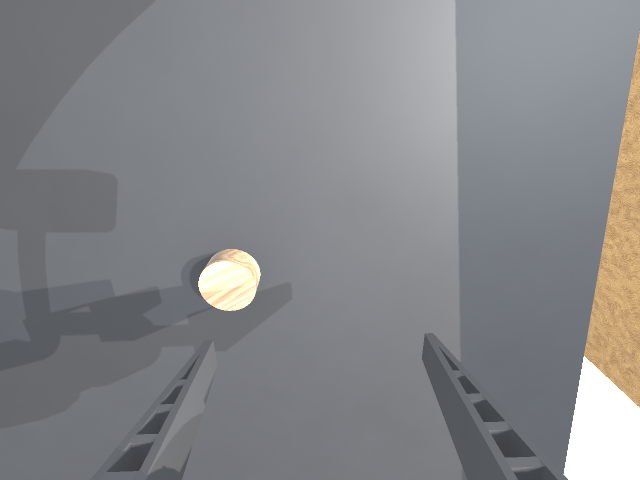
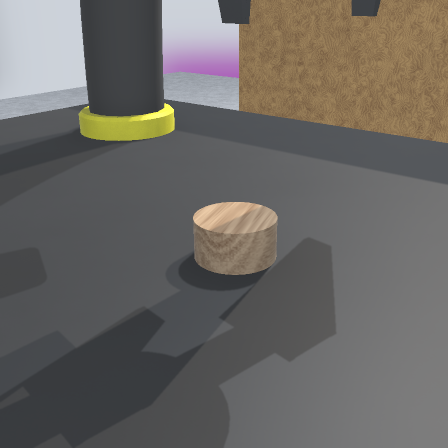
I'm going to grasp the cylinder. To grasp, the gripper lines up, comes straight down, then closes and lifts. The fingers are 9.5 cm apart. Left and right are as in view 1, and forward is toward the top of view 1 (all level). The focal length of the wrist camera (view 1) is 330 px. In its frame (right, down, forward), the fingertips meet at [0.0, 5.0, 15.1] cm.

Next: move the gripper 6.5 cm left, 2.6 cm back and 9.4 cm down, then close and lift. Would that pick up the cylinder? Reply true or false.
true
